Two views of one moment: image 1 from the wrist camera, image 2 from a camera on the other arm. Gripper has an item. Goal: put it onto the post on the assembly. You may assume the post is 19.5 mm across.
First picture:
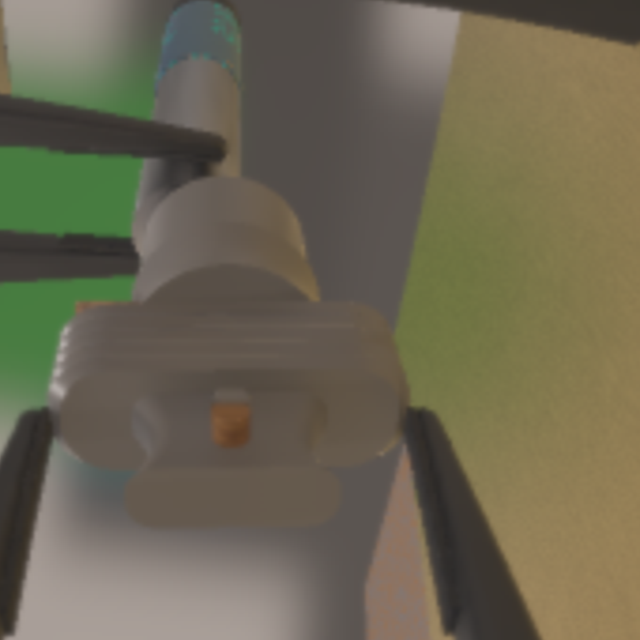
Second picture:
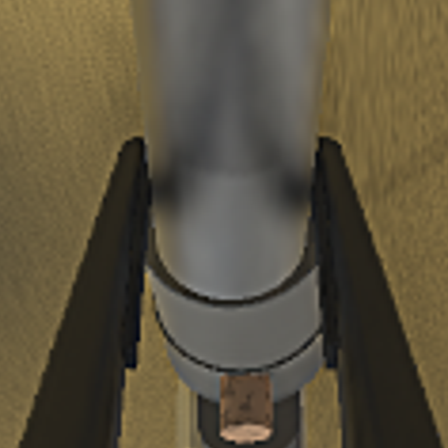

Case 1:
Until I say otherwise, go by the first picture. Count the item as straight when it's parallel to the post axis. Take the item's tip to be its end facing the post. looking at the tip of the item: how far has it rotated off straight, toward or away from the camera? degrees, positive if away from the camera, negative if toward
+4°
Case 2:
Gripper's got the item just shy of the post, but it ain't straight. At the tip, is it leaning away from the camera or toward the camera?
Away
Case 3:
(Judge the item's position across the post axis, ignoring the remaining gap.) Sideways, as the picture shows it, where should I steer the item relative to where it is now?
Further left
